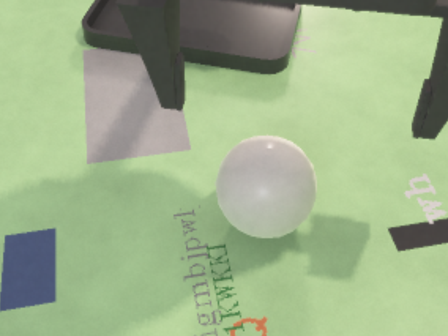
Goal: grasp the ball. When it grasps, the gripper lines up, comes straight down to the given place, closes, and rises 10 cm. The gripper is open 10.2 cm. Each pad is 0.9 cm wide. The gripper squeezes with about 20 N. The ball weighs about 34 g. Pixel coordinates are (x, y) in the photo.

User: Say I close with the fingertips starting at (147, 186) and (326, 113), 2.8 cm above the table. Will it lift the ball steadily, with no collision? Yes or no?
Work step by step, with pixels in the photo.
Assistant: Way in: clear.
The fingers overlap it by 1.1 cm from their tips.
They only catch its edge, so the first finger pushes it aside.
Answer: No
